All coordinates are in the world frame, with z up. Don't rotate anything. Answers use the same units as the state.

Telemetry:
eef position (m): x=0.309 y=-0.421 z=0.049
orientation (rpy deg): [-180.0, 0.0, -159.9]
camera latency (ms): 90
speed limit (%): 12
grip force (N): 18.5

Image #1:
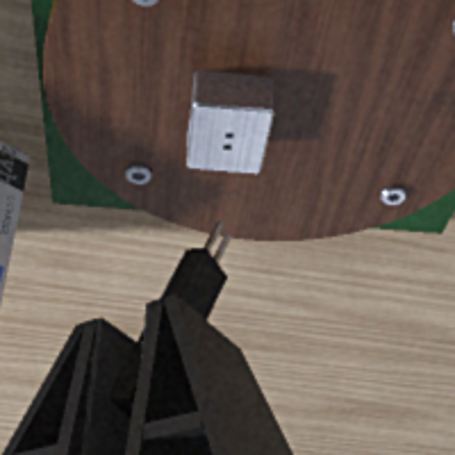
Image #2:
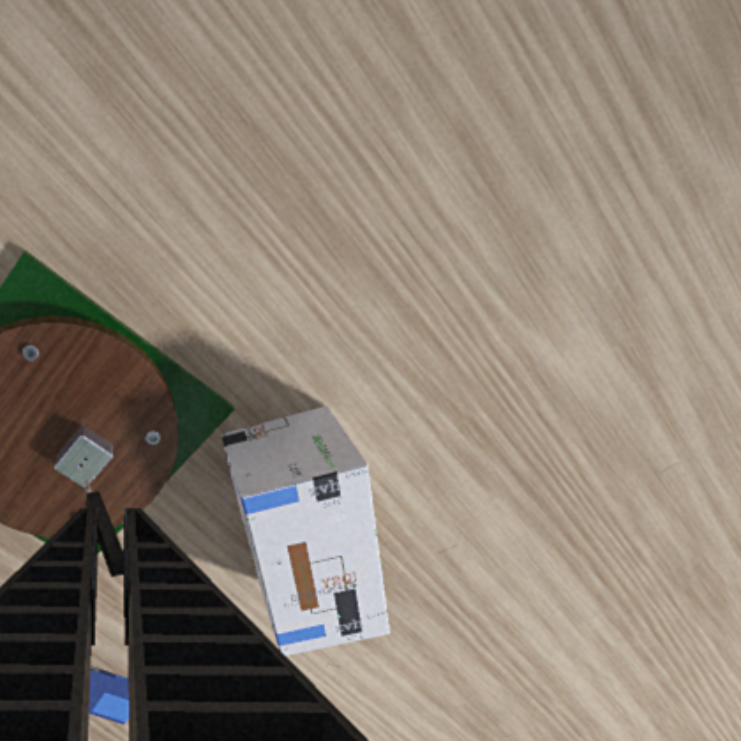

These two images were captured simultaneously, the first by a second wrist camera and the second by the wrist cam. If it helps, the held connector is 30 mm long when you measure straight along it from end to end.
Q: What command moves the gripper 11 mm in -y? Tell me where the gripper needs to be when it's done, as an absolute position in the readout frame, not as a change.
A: x=0.309 y=-0.432 z=0.049
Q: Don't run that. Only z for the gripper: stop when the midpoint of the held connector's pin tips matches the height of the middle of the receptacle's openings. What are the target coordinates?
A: x=0.309 y=-0.421 z=0.034
